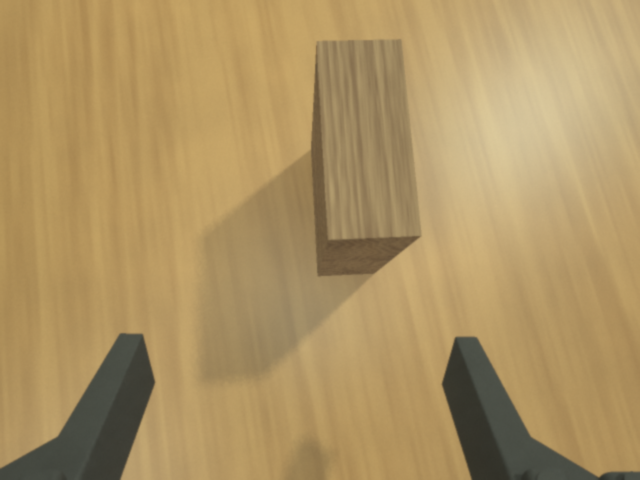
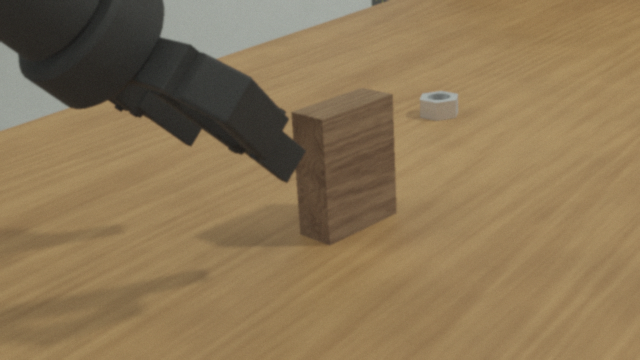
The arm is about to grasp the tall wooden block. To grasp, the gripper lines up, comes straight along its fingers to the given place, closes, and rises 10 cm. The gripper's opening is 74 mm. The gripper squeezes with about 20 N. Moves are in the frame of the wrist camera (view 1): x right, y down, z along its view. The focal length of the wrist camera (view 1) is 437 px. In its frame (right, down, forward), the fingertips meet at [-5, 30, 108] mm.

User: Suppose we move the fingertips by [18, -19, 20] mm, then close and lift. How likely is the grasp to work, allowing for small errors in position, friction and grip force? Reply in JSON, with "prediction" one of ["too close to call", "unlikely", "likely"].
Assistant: {"prediction": "unlikely"}

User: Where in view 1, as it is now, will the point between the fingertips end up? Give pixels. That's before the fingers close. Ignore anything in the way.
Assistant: [365, 277]

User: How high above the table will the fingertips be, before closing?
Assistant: 41 mm
